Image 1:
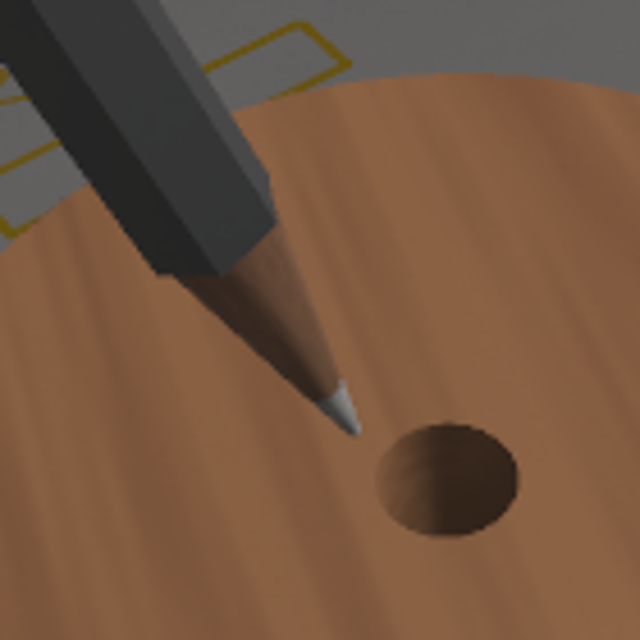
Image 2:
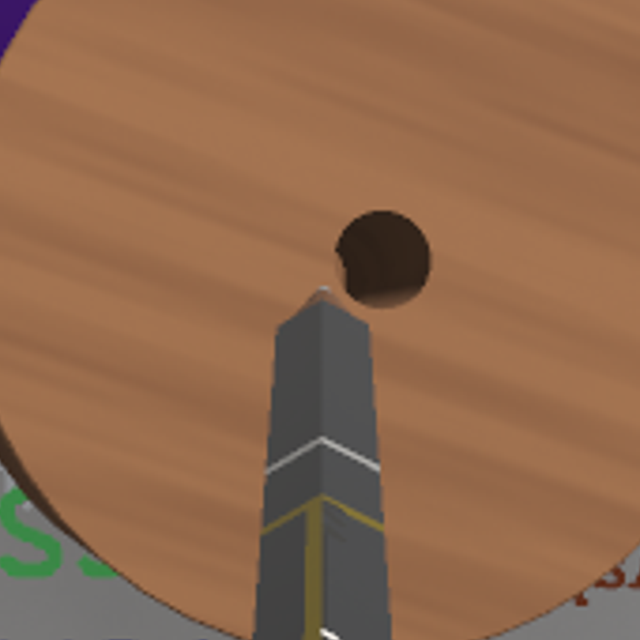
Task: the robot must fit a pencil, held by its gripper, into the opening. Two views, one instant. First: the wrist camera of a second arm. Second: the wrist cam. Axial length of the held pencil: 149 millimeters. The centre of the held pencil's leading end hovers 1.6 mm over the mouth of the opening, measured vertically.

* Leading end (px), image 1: (354, 431)
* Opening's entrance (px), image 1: (447, 479)
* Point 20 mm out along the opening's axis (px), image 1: (438, 287)
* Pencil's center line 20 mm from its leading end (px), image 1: (234, 256)
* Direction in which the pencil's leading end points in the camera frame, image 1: [0.35, 0.62, 0.70]
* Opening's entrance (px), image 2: (382, 259)
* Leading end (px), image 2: (323, 289)
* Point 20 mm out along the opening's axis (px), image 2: (428, 249)
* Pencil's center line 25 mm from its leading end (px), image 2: (323, 356)
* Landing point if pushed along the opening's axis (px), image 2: (320, 290)
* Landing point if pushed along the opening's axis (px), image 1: (356, 445)
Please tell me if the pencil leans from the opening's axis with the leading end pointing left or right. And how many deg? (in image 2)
10.6° right
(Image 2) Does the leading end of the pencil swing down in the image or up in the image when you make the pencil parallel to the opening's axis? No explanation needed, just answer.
Down
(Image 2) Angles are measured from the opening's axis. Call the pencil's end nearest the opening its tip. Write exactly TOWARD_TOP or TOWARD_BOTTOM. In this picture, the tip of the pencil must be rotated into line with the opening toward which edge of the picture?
TOWARD_BOTTOM
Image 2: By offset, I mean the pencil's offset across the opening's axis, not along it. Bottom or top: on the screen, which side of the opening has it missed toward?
bottom
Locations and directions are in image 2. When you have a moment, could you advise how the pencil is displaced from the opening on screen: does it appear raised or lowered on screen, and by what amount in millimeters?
Lowered, 3.2 mm
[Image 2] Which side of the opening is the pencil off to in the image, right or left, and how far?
Left, 6.5 mm
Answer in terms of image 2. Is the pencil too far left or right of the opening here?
left
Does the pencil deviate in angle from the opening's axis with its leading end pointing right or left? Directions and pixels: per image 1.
Right
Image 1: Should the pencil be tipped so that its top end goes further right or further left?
right
